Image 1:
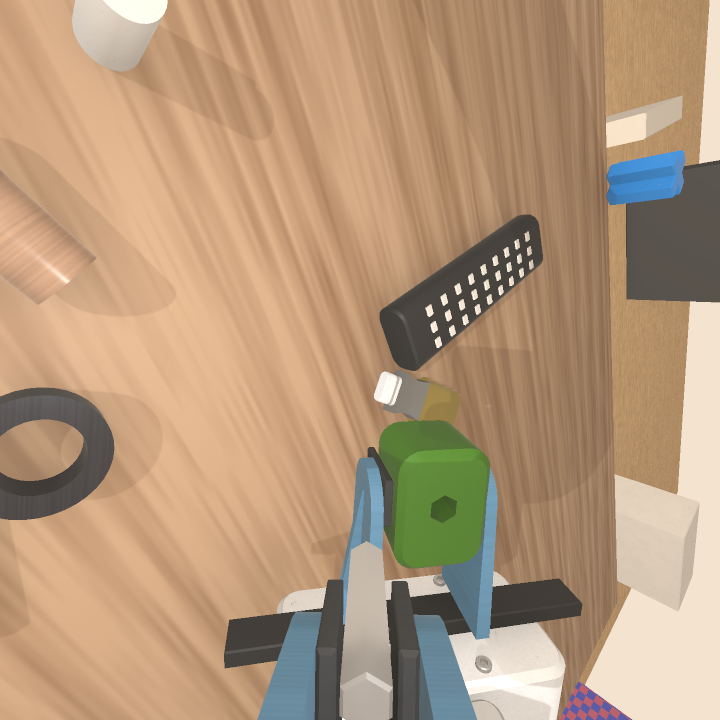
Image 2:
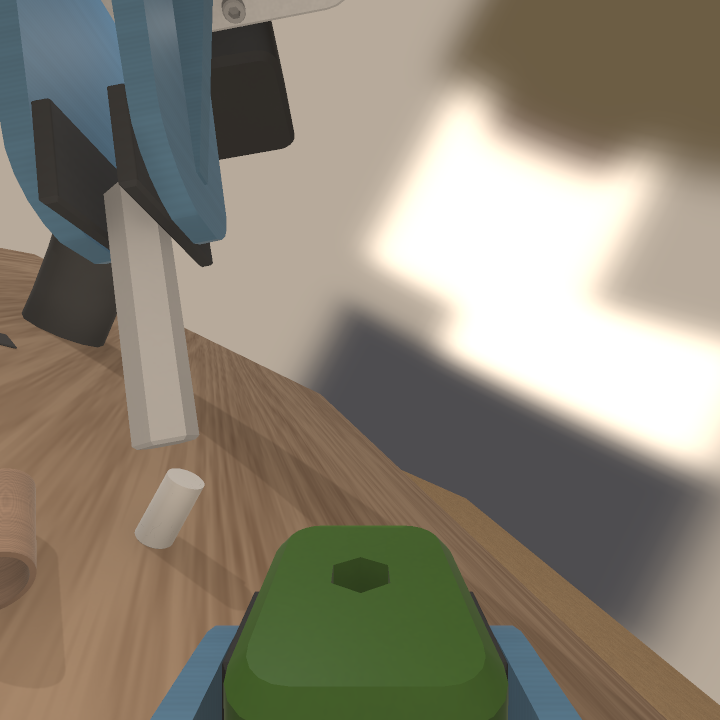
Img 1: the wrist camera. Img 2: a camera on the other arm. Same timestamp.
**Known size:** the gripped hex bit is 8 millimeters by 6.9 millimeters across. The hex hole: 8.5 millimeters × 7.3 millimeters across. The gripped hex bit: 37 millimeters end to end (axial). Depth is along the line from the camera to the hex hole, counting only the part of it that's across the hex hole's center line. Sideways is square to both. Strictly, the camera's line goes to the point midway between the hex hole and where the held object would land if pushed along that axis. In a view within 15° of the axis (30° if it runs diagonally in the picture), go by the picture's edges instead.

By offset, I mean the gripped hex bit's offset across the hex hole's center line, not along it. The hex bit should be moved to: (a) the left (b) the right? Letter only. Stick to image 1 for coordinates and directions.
b
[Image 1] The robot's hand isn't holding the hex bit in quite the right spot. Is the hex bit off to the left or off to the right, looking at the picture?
It's off to the left.
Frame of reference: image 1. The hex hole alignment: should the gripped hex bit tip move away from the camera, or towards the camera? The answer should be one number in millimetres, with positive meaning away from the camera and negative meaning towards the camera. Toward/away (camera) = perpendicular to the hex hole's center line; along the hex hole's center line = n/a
12
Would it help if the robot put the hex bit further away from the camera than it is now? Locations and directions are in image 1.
Yes
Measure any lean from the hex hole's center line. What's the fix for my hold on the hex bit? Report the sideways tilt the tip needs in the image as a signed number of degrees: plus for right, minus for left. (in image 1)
-6°
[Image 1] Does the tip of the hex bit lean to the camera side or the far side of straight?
It leans to the far side, by 15°.
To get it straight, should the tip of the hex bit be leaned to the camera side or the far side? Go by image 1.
Lean it 15° to the camera side.
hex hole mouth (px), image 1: [443, 509]
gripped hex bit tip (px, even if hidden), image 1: [366, 557]
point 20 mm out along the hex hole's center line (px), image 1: [478, 559]
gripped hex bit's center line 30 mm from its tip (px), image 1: [366, 664]
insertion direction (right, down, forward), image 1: [-0.19, -0.21, 0.96]
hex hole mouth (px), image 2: [360, 573]
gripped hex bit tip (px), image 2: [167, 444]
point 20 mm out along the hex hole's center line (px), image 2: [360, 418]
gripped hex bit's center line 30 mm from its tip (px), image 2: [140, 235]
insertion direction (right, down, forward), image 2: [0.00, 1.00, 0.01]
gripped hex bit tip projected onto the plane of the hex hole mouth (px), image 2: [167, 571]
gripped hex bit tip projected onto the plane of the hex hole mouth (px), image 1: [353, 514]
